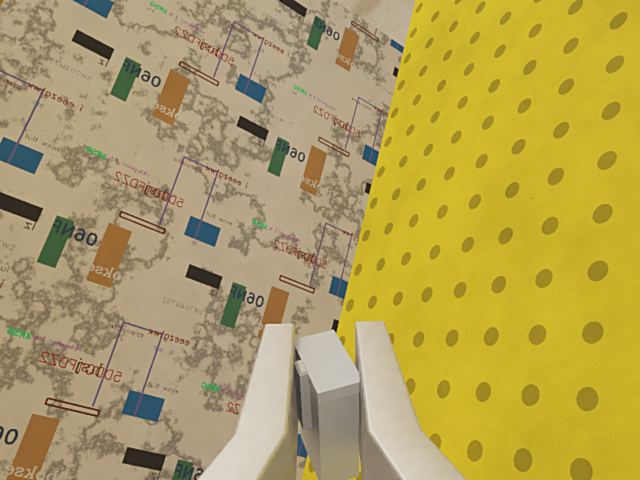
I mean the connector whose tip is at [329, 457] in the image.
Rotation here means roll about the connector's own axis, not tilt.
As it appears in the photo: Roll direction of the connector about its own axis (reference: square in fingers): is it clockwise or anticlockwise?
anticlockwise
